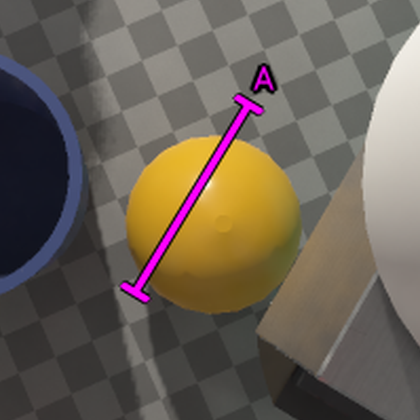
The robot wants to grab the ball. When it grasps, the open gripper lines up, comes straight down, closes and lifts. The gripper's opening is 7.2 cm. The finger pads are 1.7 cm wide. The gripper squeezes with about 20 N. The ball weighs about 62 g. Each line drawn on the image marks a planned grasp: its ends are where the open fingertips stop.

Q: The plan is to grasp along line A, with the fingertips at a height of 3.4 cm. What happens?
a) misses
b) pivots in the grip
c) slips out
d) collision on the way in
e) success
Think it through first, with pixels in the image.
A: Open fingertips: [135, 292] and [248, 104]
Way in: clear.
The fingers overlap it by 2.4 cm from their tips.
Width at the pads: 5.6 cm
Once gripped, the pads press on it about 10° from head-on.
Weight: about 62 g
Center of mass: [213, 224], 1.1 cm horizontally from the middle of where it's gripped
The pads can hold that.
Answer: e
